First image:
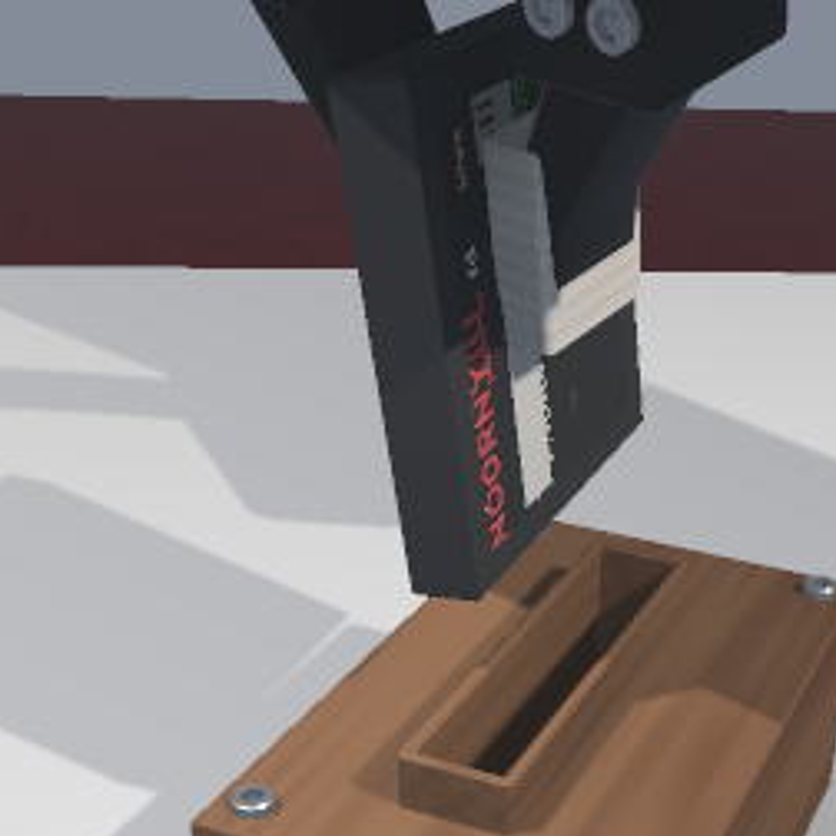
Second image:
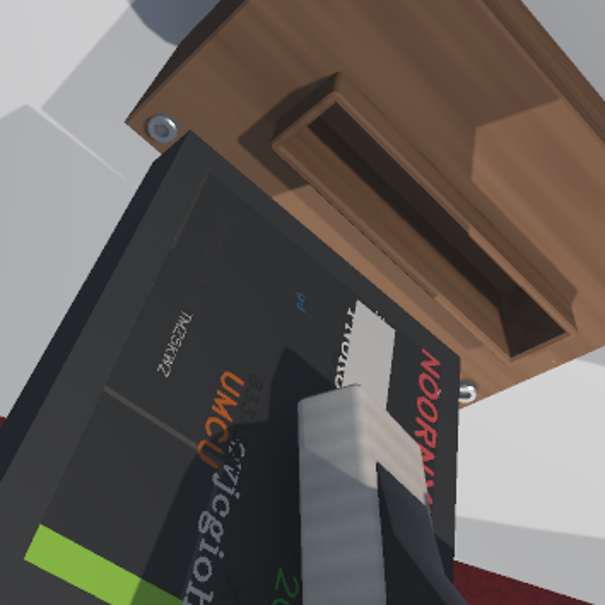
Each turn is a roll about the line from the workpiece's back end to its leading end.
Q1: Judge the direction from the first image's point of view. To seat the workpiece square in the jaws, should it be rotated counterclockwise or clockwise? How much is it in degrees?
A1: 17 degrees clockwise
